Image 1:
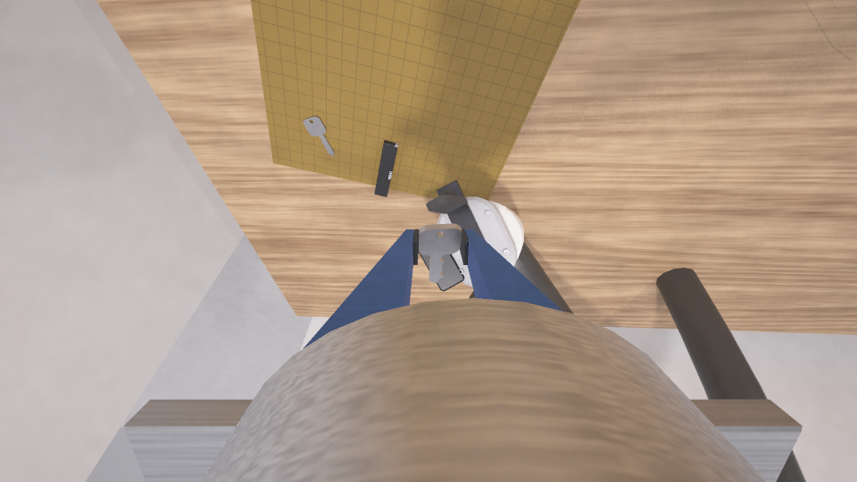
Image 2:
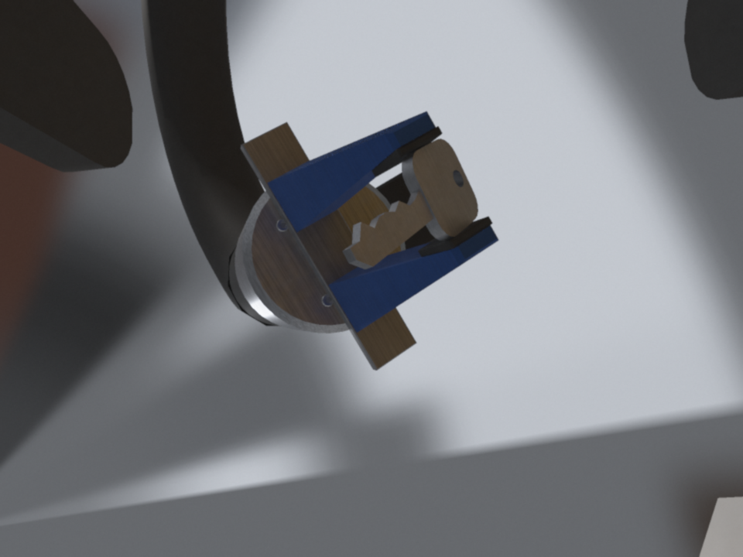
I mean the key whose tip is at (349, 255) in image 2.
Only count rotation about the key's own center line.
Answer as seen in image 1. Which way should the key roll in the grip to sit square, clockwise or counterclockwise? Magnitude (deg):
clockwise, 5.4°
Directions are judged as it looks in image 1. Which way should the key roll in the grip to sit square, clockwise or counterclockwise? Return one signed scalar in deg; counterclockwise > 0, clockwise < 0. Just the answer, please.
-5.4
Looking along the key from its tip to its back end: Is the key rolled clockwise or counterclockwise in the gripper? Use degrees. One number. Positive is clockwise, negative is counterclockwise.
5.4
